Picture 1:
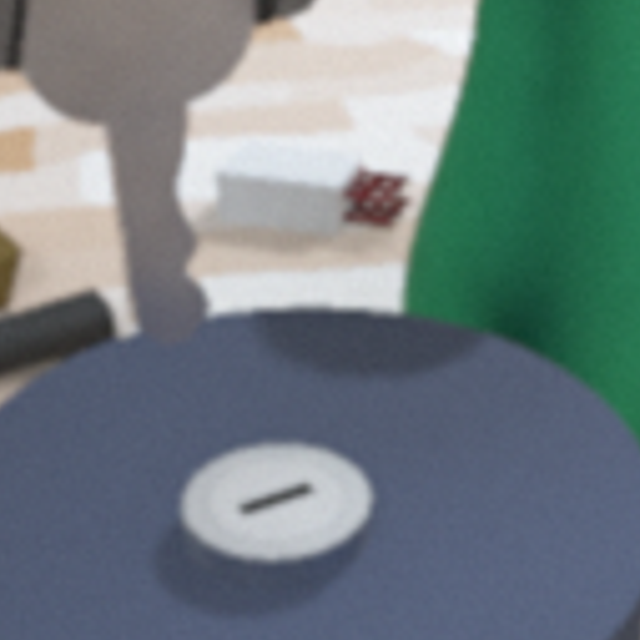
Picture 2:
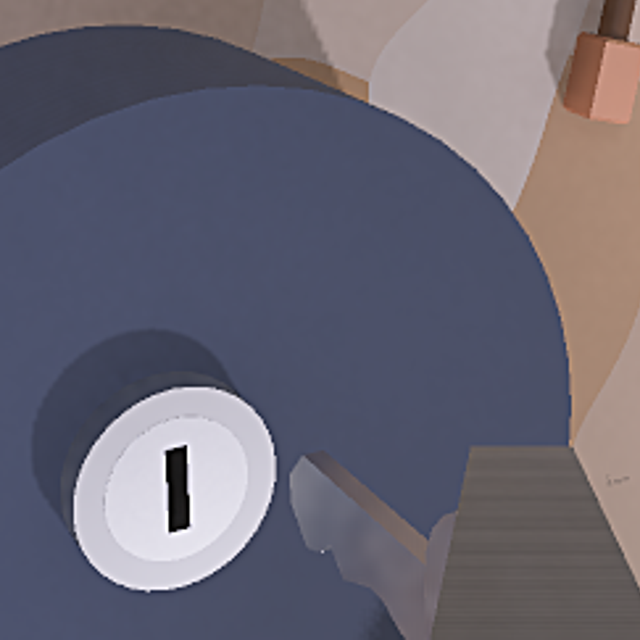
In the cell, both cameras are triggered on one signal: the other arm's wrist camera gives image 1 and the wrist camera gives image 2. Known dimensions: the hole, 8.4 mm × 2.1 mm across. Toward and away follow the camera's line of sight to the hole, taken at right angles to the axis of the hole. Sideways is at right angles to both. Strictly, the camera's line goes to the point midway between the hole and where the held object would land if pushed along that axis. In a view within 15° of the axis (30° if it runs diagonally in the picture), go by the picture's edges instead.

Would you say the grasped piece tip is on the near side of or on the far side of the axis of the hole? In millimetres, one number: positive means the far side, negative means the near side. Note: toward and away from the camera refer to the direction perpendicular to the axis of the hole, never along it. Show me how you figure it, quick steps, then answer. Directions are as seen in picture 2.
Picture 2: leading end at (300, 485), hole at (177, 489)
Picture 1: leading end at (174, 338), hole at (276, 499)
Let g be the gap along the axis, d the offset away from picture 2's camera, and s the offset to the right in picture 2
s ≈ 7.8 mm
In picture 2 it looks 6.6 mm out along the axis: 0.53 g + 0.85 d - 0.04 s = 6.6
In picture 1 it looks 16.4 mm out along the axis: 0.8 g + 0.52 d + 0.31 s = 16.4
Solving: g = 20.5 mm, d = -4.7 mm
=> -4.7
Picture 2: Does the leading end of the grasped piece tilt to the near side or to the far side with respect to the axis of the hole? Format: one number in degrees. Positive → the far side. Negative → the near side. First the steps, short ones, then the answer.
If it were straight, the grasped piece would be seen about 35° from end-on
It's seen about 33° from end-on
Its tail end leans 35 - 33 = 2° to the near side, so its leading end points to the far side
=> 2
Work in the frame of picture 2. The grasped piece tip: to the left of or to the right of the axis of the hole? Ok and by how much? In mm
right, 7.8 mm
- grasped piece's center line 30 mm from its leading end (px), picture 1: (139, 54)
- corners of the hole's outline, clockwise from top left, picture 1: (236, 505), (307, 482), (316, 492), (244, 516)
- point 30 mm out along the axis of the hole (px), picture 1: (262, 247)
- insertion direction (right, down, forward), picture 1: [0.02, 0.81, 0.59]
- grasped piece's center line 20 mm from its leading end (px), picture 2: (412, 591)
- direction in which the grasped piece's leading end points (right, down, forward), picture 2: [-0.48, -0.11, 0.87]
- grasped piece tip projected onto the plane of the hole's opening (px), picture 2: (210, 397)
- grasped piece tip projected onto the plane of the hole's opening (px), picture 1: (191, 504)
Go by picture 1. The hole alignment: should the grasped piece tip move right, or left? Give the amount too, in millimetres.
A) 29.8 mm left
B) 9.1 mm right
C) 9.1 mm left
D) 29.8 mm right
B
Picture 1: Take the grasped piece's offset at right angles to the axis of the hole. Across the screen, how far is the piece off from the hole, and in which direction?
9.1 mm to the left
